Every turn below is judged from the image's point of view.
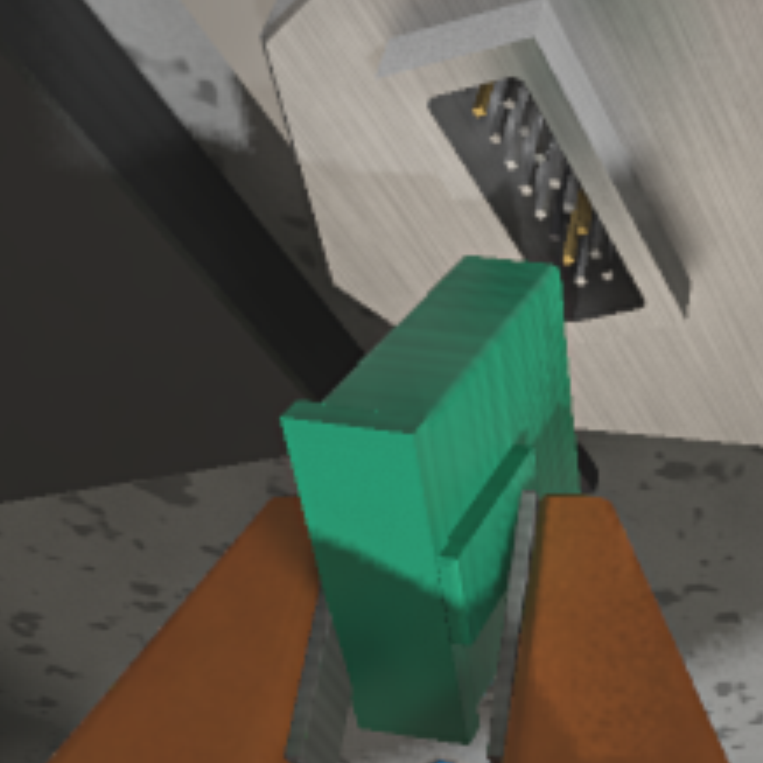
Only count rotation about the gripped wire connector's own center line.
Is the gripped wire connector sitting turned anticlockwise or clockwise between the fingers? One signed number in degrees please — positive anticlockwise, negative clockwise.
-2
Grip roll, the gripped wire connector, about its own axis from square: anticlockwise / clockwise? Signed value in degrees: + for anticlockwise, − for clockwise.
-2
